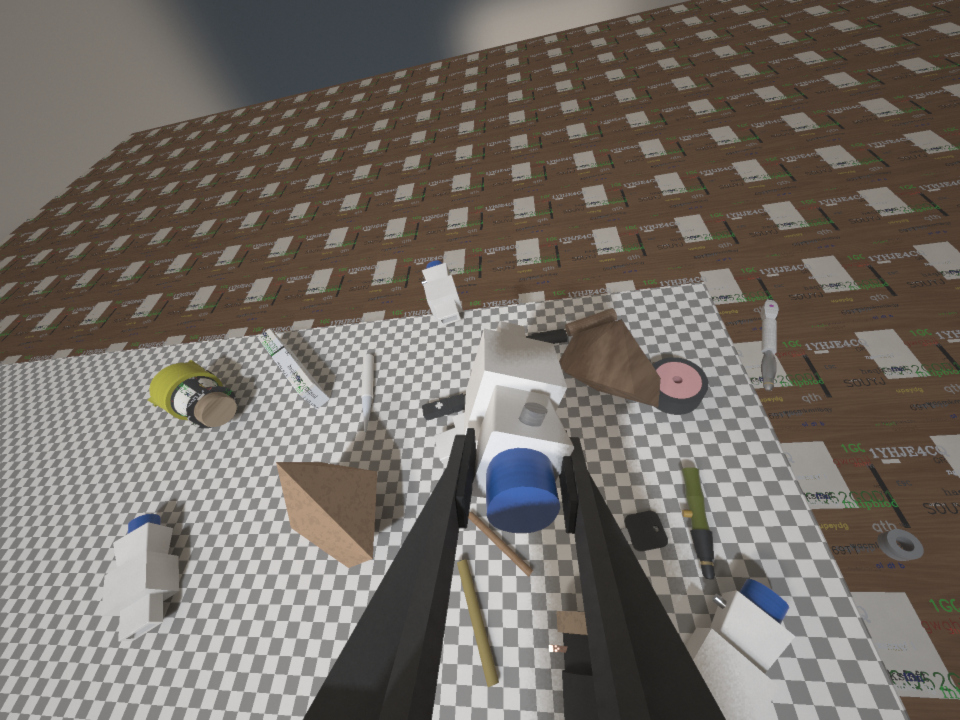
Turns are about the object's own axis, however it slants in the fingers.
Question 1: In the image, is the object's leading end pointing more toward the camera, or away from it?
Away

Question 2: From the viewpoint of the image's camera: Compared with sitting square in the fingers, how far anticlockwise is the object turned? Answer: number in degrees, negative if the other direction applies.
-17

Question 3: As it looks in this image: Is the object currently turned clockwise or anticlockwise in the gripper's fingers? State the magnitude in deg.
Clockwise, 17 degrees

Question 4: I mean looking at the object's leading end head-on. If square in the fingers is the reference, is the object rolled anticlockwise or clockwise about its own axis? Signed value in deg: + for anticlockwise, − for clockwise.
17
